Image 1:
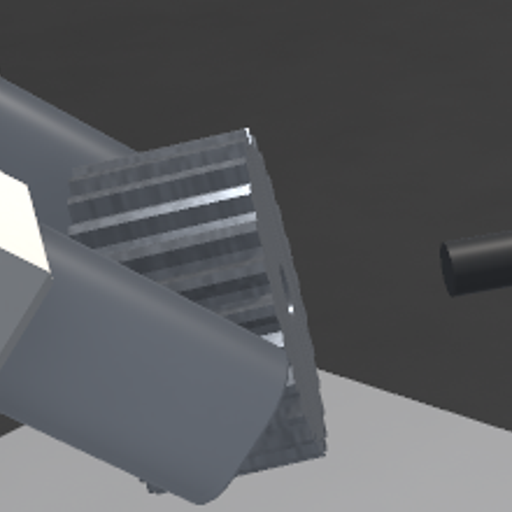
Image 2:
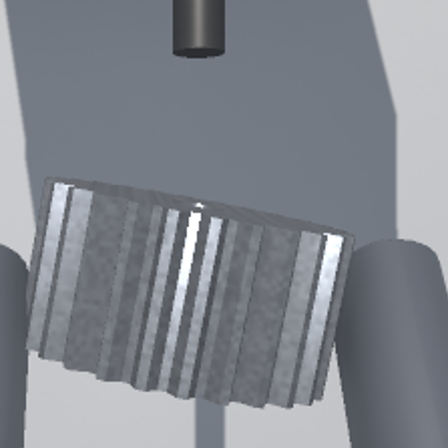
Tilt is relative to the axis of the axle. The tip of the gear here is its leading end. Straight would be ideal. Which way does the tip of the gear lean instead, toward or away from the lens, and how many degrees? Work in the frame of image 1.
Toward the lens, 13°
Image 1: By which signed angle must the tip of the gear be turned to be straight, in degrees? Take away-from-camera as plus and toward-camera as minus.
+13°
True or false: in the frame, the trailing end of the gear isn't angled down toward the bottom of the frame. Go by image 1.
False
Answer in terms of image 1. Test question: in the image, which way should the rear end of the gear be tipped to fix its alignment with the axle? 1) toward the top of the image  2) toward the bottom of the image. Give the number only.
1
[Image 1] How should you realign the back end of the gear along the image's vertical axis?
Tilt it up
